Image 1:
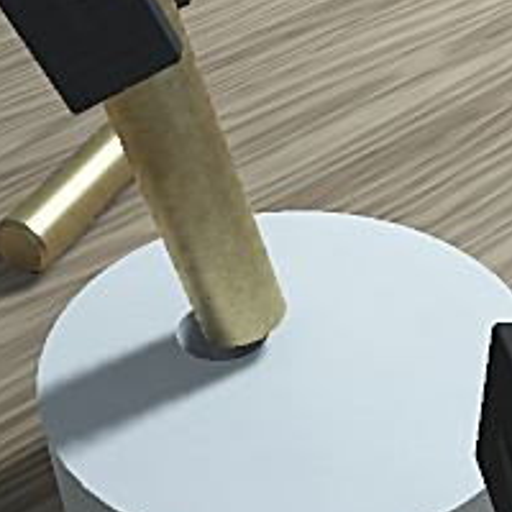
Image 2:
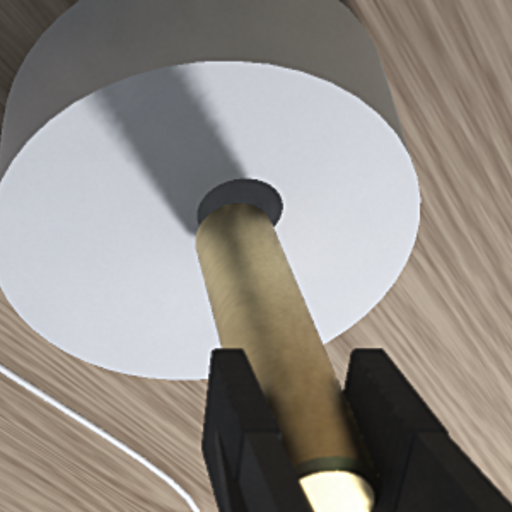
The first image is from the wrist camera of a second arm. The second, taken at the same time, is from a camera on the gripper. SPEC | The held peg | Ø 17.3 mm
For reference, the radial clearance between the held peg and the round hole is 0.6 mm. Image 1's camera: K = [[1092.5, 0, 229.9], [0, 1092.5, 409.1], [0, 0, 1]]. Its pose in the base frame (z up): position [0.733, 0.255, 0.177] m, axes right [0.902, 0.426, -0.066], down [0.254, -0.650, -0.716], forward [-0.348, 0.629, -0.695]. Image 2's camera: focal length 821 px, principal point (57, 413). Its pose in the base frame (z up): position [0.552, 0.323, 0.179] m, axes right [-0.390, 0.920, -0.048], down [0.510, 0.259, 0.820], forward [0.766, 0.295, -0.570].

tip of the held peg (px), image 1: (246, 324)
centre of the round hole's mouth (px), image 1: (222, 330)
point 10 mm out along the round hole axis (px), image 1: (219, 290)
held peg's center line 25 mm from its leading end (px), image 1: (204, 218)
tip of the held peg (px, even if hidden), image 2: (233, 235)
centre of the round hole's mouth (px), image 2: (239, 212)
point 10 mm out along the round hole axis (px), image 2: (243, 244)
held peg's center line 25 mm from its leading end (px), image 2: (253, 295)
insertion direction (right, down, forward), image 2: [0.05, -0.82, 0.57]
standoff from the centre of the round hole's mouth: 2.0 mm
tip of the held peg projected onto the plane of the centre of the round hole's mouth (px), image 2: (232, 229)
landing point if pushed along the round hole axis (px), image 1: (247, 331)

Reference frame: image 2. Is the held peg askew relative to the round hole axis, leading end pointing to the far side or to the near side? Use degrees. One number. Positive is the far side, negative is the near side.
14

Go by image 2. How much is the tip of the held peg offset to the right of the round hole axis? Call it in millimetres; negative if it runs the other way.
-2.0

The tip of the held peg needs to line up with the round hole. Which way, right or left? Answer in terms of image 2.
right

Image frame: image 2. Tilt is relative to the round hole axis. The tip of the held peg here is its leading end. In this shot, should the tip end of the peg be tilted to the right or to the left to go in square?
It should be tilted to the right.

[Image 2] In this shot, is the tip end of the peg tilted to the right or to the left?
It's tilted to the left.

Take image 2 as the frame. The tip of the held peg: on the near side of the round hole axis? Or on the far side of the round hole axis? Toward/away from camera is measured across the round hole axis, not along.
far side

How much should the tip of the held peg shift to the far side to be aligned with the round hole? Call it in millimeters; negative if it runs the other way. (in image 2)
-4.6
